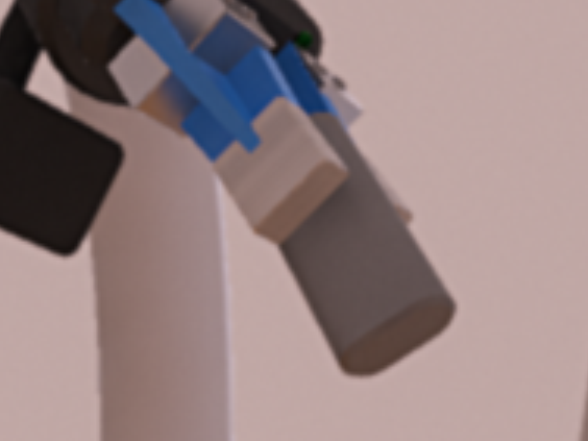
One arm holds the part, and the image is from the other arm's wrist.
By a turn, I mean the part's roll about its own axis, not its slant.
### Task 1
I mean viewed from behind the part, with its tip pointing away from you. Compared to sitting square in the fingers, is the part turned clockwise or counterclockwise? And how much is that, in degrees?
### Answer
11° counterclockwise

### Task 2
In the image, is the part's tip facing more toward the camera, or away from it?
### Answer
toward

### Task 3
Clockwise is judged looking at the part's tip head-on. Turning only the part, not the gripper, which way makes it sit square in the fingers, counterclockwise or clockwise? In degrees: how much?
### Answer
11° counterclockwise

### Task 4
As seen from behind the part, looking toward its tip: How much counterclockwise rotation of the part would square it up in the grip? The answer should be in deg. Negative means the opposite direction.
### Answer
-11
